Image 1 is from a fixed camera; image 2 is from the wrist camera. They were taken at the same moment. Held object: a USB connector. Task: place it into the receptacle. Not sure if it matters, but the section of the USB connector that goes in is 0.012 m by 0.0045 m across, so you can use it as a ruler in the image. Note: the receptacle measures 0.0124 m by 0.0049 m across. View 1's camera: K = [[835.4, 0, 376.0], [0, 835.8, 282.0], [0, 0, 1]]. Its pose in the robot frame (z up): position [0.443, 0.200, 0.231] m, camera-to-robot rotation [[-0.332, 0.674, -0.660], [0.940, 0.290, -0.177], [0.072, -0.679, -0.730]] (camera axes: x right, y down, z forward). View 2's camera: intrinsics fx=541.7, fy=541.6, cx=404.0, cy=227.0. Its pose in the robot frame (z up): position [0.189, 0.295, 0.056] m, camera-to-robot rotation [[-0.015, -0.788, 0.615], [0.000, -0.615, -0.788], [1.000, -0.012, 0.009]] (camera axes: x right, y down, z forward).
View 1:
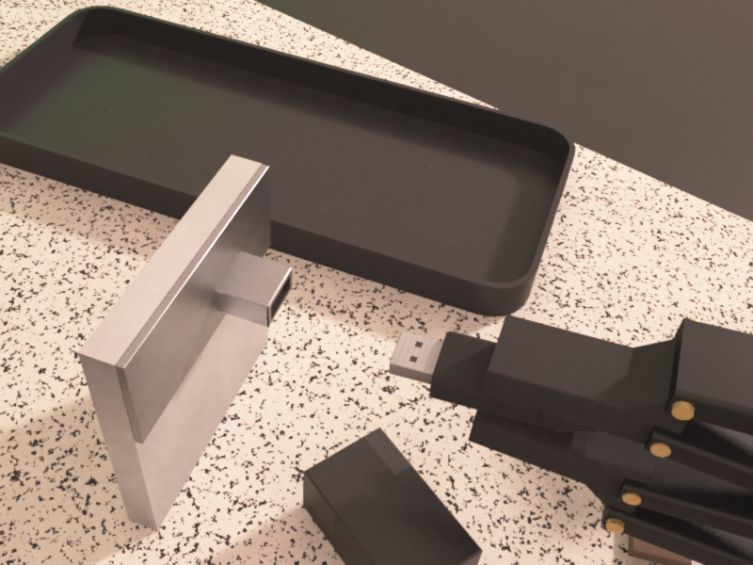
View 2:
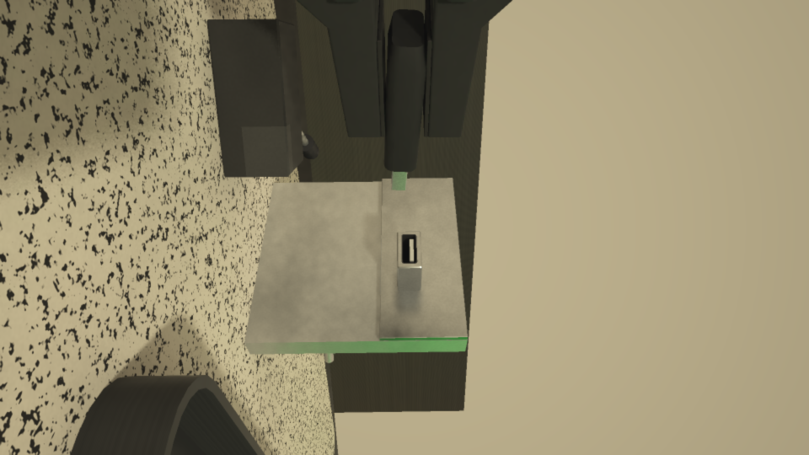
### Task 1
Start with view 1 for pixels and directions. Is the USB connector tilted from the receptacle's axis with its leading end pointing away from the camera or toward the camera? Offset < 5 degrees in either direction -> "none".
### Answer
none
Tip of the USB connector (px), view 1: [395, 351]
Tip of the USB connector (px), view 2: [398, 176]
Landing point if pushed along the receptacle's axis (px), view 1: [276, 313]
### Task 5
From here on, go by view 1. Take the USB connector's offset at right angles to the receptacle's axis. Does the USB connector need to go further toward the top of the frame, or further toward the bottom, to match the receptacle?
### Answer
Further toward the top
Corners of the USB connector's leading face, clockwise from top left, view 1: [401, 330], [400, 341], [388, 373], [389, 363]
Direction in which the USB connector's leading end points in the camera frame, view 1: [-0.95, -0.23, 0.19]
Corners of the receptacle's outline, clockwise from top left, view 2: [402, 235], [415, 234], [416, 262], [402, 263]
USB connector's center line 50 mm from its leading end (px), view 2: [407, 38]
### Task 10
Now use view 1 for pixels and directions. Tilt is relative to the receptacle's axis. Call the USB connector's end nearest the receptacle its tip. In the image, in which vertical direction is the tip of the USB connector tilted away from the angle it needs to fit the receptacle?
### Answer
Down
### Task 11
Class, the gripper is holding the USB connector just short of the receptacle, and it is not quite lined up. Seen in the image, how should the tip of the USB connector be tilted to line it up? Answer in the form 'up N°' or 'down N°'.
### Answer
up 3°
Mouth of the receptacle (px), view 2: [409, 248]
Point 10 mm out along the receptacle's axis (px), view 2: [409, 231]
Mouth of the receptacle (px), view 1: [280, 297]
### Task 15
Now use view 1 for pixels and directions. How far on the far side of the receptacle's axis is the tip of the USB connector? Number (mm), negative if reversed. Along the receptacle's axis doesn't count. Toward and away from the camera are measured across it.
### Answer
0.7
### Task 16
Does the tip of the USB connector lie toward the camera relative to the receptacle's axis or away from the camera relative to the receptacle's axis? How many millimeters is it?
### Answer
Away, 0.7 mm
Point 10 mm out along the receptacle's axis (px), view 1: [314, 307]
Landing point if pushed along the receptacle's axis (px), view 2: [399, 241]
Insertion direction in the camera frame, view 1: [-0.94, -0.29, 0.18]
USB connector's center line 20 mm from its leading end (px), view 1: [467, 370]
